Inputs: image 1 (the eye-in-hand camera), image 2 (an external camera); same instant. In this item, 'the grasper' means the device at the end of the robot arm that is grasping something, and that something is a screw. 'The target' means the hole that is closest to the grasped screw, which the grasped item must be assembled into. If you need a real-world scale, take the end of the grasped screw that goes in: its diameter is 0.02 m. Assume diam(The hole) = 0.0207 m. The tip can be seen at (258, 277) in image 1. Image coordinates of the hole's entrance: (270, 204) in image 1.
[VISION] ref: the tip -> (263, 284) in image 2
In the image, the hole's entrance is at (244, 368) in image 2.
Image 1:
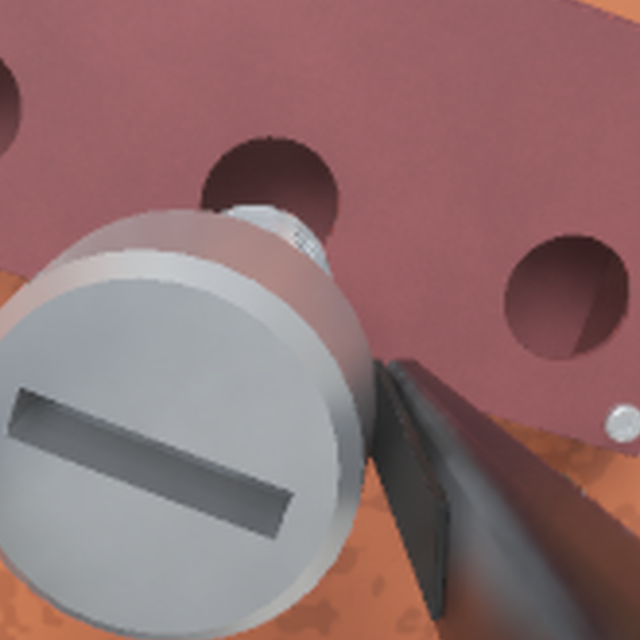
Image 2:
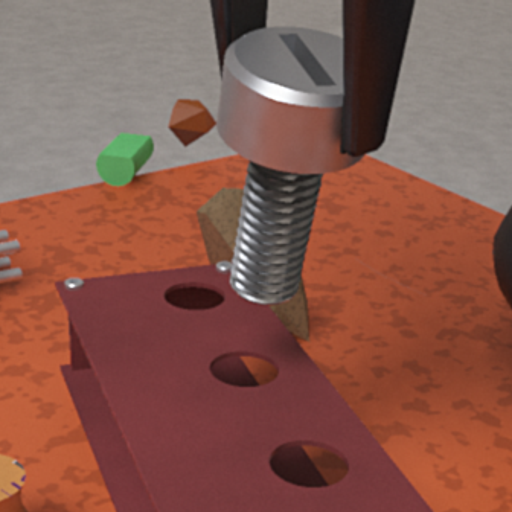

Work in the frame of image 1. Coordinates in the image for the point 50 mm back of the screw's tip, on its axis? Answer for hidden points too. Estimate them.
(183, 403)

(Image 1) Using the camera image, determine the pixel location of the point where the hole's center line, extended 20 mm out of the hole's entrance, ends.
(280, 242)

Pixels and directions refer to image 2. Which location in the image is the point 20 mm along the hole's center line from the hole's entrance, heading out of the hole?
(248, 308)

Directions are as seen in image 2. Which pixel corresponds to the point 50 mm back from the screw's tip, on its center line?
(294, 123)

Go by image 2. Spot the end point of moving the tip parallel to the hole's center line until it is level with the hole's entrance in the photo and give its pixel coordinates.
(257, 371)

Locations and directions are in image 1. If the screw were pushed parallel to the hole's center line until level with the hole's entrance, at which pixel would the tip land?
(246, 220)

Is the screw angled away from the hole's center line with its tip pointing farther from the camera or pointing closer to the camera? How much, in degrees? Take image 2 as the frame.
farther, 11°

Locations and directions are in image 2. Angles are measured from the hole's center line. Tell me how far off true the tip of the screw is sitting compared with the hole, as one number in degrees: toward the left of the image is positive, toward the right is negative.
5°

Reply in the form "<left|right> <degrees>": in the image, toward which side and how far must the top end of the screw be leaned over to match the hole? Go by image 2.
left 5

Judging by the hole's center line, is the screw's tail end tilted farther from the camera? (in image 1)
no
